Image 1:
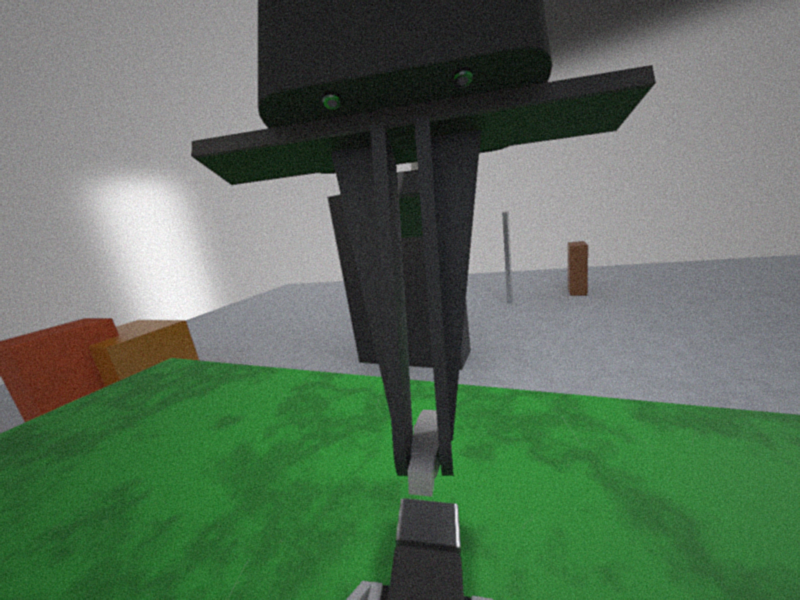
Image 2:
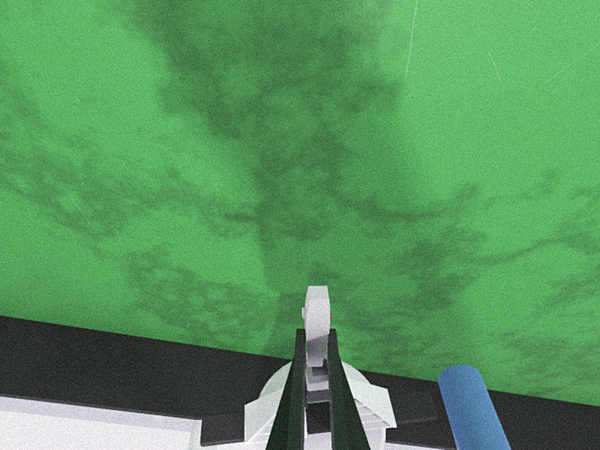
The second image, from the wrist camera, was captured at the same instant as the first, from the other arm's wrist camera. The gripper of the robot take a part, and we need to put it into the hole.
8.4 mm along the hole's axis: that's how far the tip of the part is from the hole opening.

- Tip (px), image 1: (420, 484)
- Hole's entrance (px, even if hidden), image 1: (428, 520)
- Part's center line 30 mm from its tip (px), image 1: (431, 426)
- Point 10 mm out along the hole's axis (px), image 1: (429, 480)
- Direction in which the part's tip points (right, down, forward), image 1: [-0.18, 0.05, -0.98]
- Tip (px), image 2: (314, 360)
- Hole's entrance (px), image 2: (319, 367)
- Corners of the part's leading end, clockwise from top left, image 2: (306, 354), (321, 353), (322, 366), (307, 367)
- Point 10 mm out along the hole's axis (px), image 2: (320, 357)
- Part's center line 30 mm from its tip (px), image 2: (317, 305)
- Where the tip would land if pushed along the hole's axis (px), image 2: (314, 368)
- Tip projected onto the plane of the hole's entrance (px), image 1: (417, 518)

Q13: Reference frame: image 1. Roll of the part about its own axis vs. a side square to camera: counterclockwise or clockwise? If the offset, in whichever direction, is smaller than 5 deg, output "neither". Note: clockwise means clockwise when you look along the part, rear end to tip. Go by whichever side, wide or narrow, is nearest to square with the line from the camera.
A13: Clockwise

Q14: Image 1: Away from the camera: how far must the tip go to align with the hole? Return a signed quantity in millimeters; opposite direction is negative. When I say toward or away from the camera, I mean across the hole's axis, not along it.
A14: 0

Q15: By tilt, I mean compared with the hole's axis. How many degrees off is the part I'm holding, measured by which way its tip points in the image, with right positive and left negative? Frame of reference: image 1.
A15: -4°

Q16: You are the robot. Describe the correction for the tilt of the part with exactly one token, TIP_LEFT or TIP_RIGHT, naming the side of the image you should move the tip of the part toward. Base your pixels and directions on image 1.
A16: TIP_RIGHT

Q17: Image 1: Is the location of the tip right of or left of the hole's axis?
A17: Left

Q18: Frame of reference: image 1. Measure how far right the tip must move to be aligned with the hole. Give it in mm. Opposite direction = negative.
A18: 2

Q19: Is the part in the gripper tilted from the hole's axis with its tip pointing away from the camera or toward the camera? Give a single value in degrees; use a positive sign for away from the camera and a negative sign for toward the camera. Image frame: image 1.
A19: -13

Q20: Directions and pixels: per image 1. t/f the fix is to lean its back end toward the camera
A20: true
